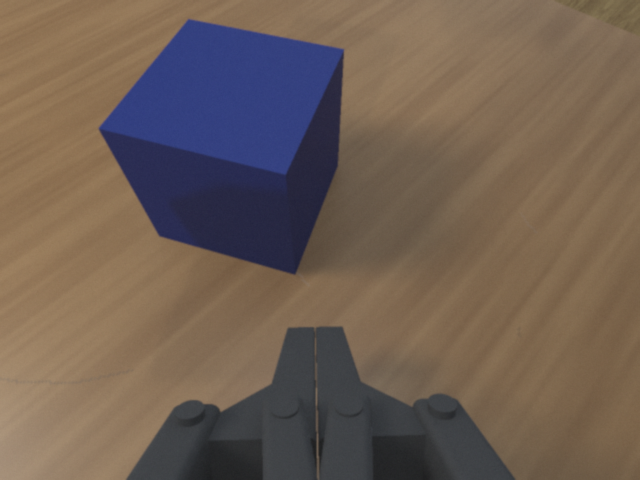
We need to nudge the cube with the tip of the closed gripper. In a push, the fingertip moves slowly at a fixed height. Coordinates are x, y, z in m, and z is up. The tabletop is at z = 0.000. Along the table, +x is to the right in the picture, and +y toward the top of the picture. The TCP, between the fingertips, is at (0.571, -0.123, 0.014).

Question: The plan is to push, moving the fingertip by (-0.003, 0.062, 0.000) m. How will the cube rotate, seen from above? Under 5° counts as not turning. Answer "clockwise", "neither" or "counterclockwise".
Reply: counterclockwise

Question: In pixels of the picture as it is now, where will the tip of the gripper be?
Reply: (306, 159)

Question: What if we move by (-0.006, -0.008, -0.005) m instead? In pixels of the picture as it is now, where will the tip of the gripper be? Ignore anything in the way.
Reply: (289, 399)

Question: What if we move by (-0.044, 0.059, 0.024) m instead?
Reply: (147, 105)

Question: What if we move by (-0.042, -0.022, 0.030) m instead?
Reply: (32, 439)

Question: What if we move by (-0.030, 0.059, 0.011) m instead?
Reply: (212, 143)

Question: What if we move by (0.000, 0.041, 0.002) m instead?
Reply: (316, 213)
